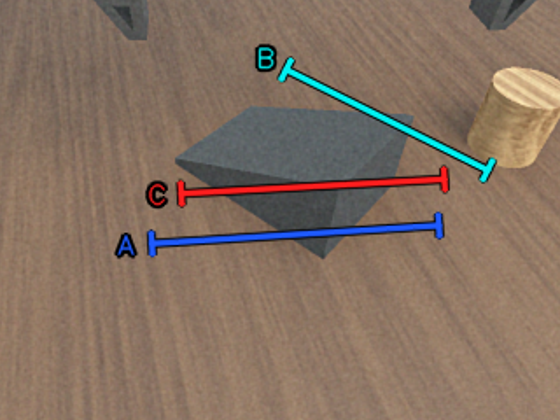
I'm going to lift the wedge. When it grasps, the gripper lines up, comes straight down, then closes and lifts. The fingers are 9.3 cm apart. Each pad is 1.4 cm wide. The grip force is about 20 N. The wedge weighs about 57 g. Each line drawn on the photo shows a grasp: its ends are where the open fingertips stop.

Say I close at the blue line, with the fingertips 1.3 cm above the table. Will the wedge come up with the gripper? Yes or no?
No
